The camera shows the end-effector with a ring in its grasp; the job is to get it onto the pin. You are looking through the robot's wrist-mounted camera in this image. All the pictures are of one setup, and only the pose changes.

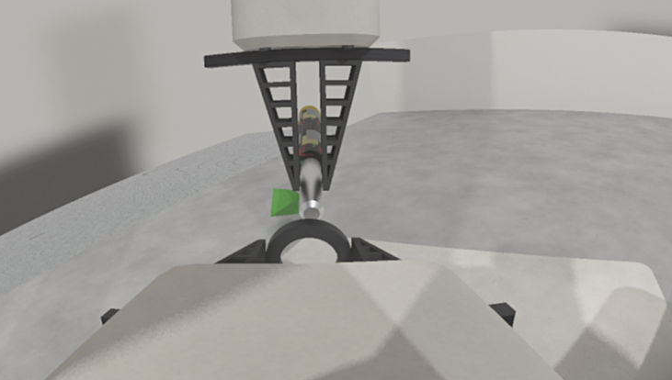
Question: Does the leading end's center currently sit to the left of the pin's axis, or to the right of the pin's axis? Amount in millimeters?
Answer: left, 1.3 mm
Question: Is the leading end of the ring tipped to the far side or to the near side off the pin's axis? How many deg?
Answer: far side, 5°
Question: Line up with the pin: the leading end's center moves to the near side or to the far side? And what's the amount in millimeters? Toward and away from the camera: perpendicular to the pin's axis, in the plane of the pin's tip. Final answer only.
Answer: near side, 2.4 mm
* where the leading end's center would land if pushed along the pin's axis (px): (308, 218)
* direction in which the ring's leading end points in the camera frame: [0.03, -0.44, 0.90]

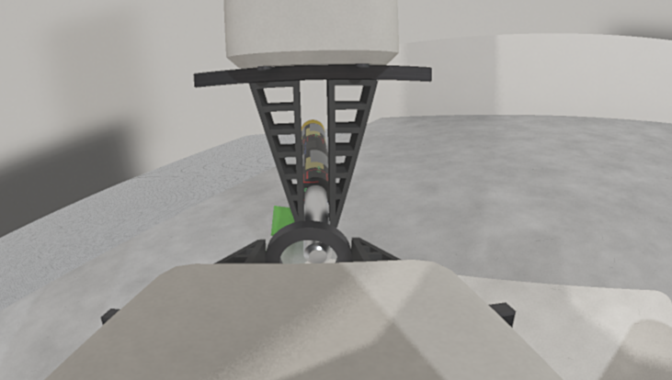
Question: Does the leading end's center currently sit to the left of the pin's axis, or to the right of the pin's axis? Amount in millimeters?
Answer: left, 3.6 mm
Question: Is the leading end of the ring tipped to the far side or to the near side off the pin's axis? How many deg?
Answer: 0°
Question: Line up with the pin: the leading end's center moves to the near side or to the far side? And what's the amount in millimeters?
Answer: far side, 2.0 mm
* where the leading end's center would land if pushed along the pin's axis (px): (308, 253)
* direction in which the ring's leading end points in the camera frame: [0.02, -0.51, 0.86]

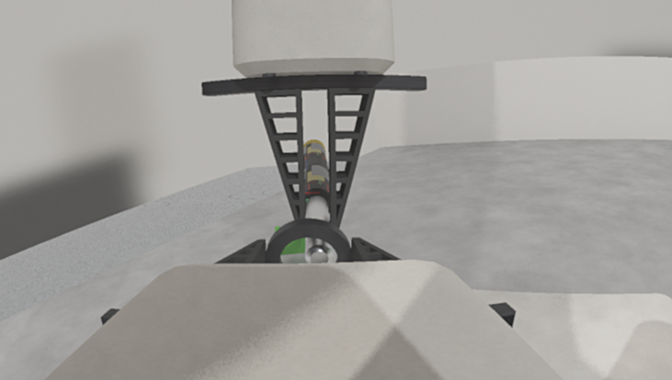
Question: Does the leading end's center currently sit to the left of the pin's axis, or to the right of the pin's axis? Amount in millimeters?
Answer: left, 4.1 mm
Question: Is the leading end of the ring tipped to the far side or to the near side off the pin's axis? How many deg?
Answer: 0°
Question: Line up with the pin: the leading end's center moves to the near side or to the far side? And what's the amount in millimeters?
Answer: far side, 3.8 mm
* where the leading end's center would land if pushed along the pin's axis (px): (308, 251)
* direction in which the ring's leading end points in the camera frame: [0.03, -0.43, 0.90]

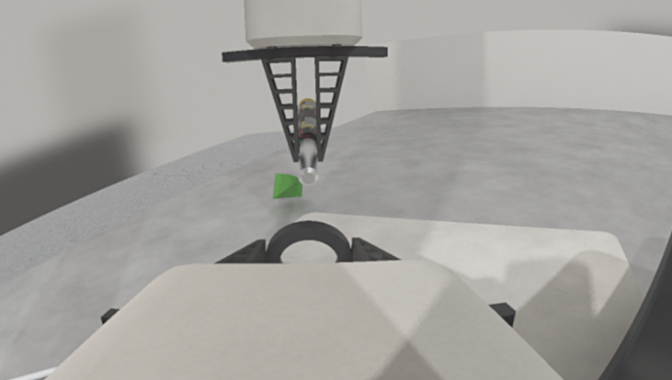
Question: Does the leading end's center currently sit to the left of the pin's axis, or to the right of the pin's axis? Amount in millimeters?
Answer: 0.0 mm
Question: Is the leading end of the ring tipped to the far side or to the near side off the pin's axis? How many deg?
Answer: 0°
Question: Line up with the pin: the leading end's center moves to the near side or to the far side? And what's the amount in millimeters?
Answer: 0.0 mm
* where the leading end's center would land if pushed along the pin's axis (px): (308, 178)
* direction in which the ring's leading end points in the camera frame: [0.02, -0.51, 0.86]

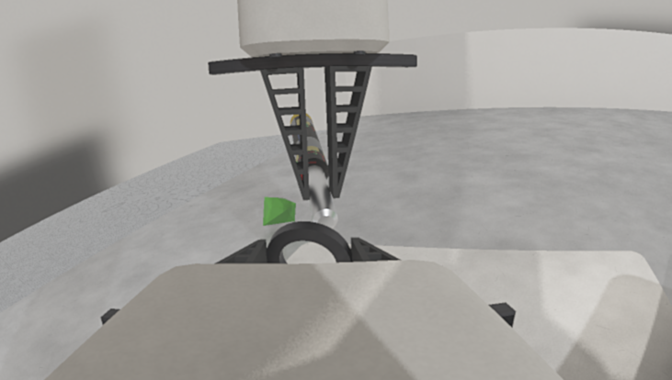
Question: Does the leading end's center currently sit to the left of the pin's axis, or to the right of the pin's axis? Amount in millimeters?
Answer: left, 8.8 mm
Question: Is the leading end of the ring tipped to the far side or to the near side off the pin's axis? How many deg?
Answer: 0°
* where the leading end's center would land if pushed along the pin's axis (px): (305, 225)
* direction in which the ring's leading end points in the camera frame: [0.22, -0.53, 0.82]

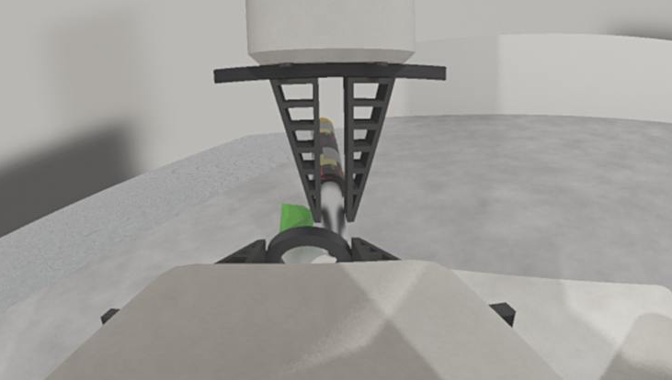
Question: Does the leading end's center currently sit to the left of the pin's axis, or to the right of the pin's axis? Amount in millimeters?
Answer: left, 10.7 mm
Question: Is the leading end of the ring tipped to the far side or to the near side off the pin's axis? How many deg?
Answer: near side, 10°
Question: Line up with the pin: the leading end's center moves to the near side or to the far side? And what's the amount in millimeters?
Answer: far side, 2.2 mm
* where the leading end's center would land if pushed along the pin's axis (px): (309, 247)
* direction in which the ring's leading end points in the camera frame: [0.07, -0.66, 0.75]

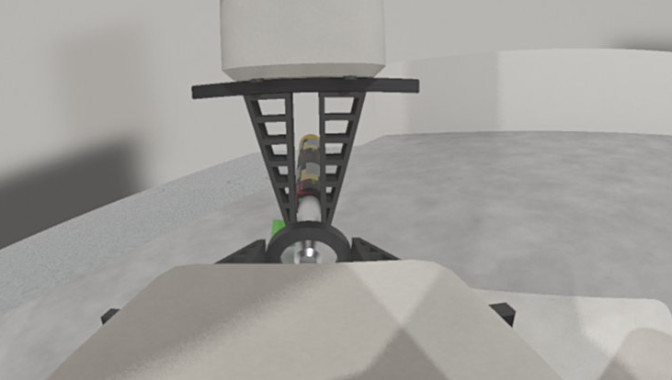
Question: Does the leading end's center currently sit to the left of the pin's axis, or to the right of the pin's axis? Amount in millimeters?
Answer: right, 0.3 mm
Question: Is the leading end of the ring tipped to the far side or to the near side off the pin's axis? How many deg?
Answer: near side, 3°
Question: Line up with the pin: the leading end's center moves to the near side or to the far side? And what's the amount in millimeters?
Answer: far side, 6.2 mm
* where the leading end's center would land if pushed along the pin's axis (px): (309, 250)
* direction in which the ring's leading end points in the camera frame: [0.02, -0.51, 0.86]
